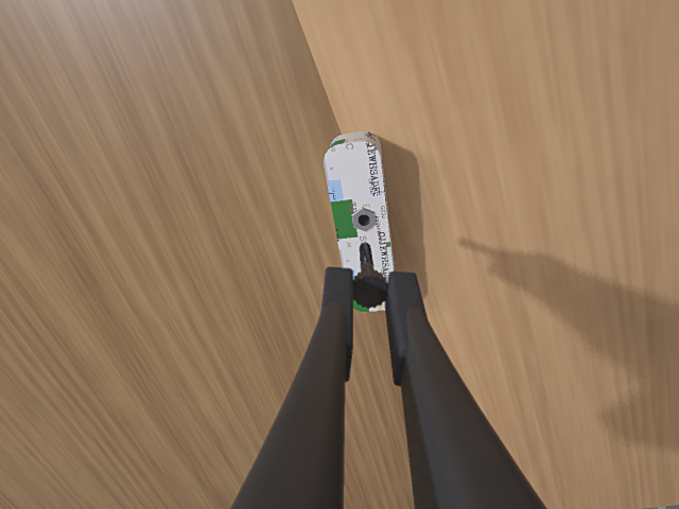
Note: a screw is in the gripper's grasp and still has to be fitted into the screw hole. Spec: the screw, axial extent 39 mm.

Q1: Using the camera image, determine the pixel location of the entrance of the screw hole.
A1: (364, 220)
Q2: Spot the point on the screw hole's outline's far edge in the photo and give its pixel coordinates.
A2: (363, 225)
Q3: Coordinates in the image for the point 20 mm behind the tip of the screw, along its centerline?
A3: (367, 267)
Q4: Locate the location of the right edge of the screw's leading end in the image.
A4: (370, 248)
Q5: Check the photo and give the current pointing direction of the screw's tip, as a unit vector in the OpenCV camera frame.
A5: [0.02, -0.38, 0.93]
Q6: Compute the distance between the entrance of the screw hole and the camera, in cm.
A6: 19.9 cm
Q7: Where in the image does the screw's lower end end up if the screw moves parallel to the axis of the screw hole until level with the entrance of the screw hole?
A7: (368, 213)
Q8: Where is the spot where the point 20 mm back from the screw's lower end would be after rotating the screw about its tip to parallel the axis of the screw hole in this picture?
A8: (362, 272)
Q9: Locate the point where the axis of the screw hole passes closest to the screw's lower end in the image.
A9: (360, 255)
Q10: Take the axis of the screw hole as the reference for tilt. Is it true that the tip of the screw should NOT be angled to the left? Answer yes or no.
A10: yes
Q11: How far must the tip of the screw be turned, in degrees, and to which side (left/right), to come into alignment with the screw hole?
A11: 4 degrees, right
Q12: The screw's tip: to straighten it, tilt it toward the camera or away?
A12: Toward, by 5°.
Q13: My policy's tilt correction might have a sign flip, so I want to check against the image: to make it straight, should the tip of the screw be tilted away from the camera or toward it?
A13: The tip should be tilted toward the camera.
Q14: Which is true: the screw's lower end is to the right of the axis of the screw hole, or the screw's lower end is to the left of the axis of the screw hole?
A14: right
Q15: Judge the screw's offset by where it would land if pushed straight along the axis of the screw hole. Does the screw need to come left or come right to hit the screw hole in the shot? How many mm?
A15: Left, 2 mm
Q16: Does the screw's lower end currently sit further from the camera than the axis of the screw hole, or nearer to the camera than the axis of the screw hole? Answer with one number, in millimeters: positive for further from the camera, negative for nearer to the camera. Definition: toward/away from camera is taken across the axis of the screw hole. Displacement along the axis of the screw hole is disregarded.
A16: -4
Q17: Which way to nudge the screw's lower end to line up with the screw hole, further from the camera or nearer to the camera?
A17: further
